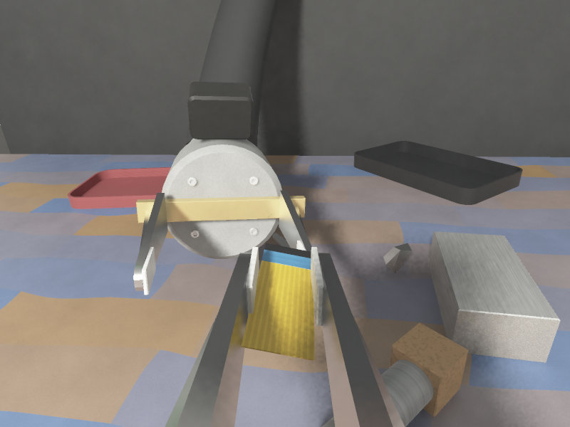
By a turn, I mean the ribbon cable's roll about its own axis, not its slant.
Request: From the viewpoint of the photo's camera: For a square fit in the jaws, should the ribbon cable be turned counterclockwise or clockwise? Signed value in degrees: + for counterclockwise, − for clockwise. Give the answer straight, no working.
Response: 10
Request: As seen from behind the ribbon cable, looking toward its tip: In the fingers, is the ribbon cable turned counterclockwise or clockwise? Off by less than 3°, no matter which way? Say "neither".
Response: Clockwise
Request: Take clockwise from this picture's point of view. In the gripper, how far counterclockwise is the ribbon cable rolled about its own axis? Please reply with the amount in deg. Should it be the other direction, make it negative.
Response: -10
